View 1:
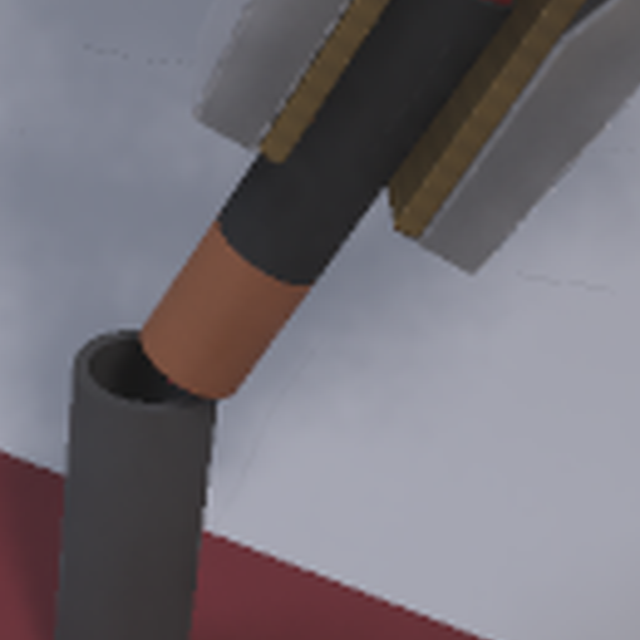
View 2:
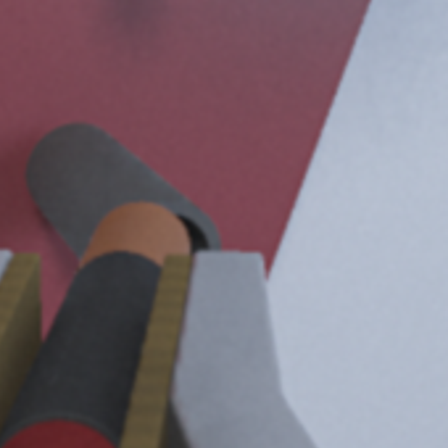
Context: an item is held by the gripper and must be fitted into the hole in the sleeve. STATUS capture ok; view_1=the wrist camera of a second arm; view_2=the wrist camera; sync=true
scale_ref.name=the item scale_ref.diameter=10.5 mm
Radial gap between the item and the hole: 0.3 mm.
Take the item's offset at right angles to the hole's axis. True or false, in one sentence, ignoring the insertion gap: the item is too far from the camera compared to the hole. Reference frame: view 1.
False, it is not too far from the camera.
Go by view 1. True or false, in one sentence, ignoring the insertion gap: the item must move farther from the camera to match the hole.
True, it must move farther from the camera.
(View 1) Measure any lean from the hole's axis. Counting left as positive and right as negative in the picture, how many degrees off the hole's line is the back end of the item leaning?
-25°
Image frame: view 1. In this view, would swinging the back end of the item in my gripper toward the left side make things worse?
No
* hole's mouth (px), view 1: (147,369)
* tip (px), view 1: (188,361)
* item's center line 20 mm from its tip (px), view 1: (304,195)
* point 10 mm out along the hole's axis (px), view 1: (155,278)
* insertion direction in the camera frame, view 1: [-0.08, 0.85, 0.52]
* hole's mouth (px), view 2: (164,261)
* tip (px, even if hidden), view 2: (141,247)
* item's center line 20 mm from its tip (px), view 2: (112,330)
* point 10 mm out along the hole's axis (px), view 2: (194,293)
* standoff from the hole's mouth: 3.7 mm
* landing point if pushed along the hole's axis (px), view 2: (131,237)
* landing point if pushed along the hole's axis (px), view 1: (184,394)
